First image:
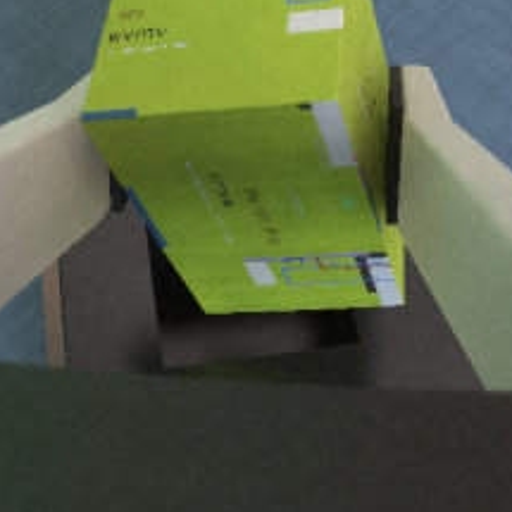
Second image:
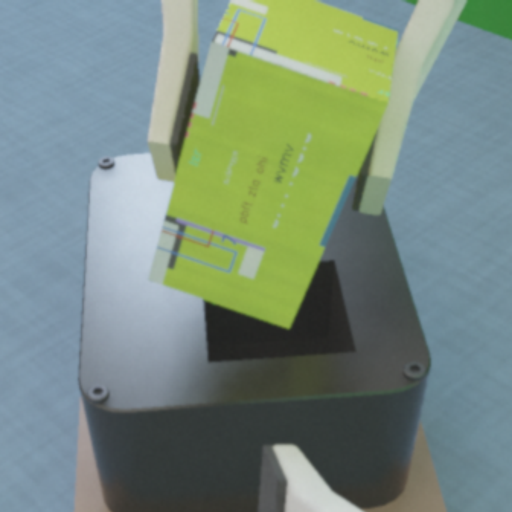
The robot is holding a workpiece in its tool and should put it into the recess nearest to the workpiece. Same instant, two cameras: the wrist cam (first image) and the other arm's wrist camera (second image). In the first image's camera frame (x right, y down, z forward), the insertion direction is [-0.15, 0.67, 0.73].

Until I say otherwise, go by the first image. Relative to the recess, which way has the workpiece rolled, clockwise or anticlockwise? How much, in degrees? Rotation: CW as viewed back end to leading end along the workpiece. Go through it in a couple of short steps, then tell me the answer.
Across its leading end, its midline runs from [216, 228] to [404, 217]
Matched to the recess, that would run from [216, 249] to [401, 196]
So it's rolled about 15° clockwise
Answer: 15 deg clockwise
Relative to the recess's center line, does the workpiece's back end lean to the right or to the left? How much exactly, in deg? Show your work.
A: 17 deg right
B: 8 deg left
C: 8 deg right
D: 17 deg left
Leading end at [308, 223]
50 mm back along its center line: [234, 46]
If it were straight, that would be at [336, 29]
The difference has a component of 99.7 px to the left
At about 6.85 px/mm, that's 99.7 / 6.85 = 14.6 mm
Its back end leans asin(14.6 / 50) = 17° that way, so its leading end points to the right
Answer: D
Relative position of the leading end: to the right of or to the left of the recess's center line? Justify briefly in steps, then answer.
Leading end at [308, 223], recess at [246, 272]
Gap along the axis ≈ 15.4 mm
Pushed straight in, it lands at [302, 268]
Its miss has a component of 54.6 px to the right
Scale that way ≈ 5.15 px/mm
Offset = 54.6 / 5.15 = 10.6 mm
Answer: right
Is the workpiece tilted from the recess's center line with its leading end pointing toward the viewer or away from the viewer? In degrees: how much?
4 deg away
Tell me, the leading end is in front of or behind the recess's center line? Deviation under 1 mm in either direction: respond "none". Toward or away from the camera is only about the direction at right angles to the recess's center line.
behind
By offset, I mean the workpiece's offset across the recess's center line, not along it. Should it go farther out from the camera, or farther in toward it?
Farther in toward the camera, 2.2 mm.
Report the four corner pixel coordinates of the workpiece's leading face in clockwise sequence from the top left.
[226, 151], [404, 138], [403, 305], [206, 313]
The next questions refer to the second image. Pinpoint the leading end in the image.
[231, 262]
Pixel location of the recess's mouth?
[274, 308]
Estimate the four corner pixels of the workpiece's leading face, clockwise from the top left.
[179, 202], [306, 246], [288, 329], [147, 280]
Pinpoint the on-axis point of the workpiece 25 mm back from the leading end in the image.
[262, 176]
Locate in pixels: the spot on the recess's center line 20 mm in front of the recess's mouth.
[275, 245]
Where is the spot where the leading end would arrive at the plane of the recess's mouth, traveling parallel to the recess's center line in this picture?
[232, 310]
